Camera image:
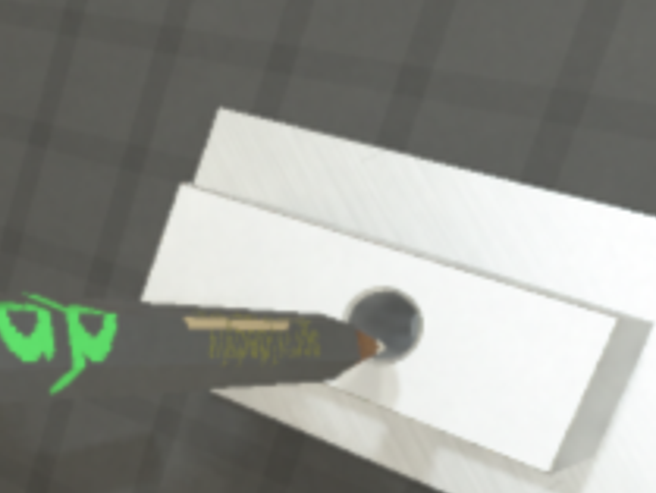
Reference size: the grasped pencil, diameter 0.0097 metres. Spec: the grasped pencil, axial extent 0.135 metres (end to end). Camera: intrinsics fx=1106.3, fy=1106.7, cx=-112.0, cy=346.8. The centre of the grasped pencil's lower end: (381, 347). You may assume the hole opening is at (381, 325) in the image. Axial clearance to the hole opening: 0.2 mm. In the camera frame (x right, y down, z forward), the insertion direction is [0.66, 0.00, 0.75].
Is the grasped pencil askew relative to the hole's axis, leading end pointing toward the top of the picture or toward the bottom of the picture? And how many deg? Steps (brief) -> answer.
Leading end at (381, 347)
50 mm back along its center line: (247, 347)
If it were straight, that would be at (247, 347)
The difference has a component of 0.0 px toward the bottom of the picture
At about 8.24 px/mm, that's 0.0 / 8.24 = 0.0 mm
Its tail end leans asin(0.0 / 50) = 0° that way
So: 0 degrees
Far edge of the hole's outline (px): (345, 325)
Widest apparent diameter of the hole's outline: 72 px
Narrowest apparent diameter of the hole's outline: 69 px
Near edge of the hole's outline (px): (418, 326)
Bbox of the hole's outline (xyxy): [345, 291, 418, 360]
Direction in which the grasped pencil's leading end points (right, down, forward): [0.66, 0.00, 0.75]
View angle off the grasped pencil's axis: 17 degrees
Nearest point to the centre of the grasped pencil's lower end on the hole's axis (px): (380, 325)
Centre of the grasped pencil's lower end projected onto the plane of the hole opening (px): (381, 347)
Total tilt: 0 degrees
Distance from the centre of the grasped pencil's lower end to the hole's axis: 3.4 mm
